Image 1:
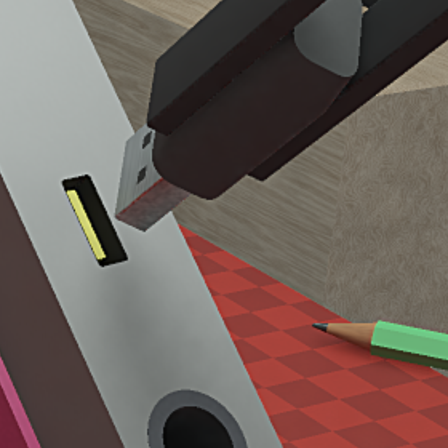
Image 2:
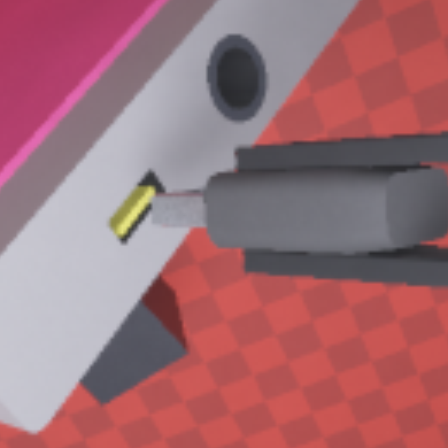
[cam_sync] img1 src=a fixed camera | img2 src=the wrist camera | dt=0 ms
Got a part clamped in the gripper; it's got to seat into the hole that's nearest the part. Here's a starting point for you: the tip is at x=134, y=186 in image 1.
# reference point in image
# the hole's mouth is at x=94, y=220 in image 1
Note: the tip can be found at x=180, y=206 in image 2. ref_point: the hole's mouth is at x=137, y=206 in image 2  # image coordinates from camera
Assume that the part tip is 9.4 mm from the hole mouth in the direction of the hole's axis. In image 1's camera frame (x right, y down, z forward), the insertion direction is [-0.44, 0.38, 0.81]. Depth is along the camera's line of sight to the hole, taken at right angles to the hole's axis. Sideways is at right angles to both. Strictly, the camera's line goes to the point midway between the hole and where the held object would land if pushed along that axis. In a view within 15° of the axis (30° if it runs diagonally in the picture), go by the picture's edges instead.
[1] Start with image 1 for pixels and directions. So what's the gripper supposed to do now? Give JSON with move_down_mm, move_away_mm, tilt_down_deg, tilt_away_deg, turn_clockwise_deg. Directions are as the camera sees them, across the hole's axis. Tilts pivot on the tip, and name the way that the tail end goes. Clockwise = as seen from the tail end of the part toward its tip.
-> {"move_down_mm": 0.0, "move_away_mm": 0.0, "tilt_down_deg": 0, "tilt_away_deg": -1, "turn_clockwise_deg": -37}

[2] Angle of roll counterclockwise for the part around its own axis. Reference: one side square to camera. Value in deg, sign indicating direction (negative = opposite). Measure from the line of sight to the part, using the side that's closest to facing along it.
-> 32.0
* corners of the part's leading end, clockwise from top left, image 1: x=125, y=140, x=155, y=155, x=144, y=233, x=112, y=219
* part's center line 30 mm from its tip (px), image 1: x=281, y=61
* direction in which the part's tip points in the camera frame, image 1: [-0.44, 0.39, 0.81]
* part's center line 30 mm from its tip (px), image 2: x=356, y=206
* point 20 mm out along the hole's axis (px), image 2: x=235, y=206
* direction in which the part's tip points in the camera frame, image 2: [-0.60, 0.00, 0.80]
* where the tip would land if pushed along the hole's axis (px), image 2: x=137, y=206
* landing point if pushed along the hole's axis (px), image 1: x=94, y=220

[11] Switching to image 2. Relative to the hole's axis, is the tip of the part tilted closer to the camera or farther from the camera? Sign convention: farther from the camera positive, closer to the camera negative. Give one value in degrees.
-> 0.7

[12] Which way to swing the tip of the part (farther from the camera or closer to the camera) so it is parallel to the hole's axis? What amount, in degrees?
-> closer, 0.7°
